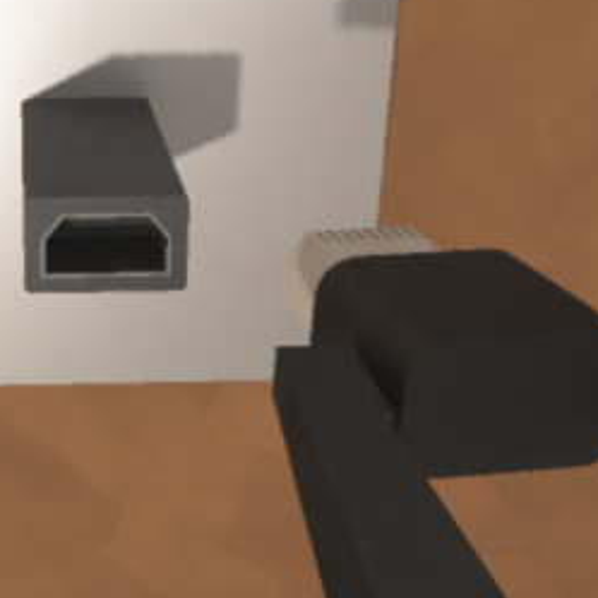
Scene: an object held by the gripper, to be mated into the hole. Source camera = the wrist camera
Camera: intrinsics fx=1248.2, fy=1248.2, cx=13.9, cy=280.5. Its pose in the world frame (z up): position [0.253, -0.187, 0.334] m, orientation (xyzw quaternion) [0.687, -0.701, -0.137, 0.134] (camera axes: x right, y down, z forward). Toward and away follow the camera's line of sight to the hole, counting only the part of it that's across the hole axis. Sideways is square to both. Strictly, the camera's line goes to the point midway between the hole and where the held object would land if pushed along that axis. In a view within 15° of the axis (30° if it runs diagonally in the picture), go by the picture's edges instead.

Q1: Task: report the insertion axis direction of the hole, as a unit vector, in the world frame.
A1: [0.00, 0.00, -1.00]
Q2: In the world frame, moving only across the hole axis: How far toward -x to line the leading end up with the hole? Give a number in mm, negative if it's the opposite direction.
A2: 9.8
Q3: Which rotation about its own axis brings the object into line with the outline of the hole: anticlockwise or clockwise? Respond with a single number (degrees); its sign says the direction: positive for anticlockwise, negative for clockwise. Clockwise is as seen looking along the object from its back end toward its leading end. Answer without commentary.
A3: 1
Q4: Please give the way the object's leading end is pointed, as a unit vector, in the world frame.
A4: [-0.01, 0.15, -0.99]
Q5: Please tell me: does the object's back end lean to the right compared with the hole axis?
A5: yes
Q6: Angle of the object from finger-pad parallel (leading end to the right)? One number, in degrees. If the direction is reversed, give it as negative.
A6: -9
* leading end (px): (353, 261)
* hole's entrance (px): (105, 245)
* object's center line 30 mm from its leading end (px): (491, 379)
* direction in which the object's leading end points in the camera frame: [-0.15, -0.36, 0.92]
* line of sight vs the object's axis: 31°
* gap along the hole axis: 32.6 mm
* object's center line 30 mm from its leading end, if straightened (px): (439, 385)
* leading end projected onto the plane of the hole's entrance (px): (292, 173)
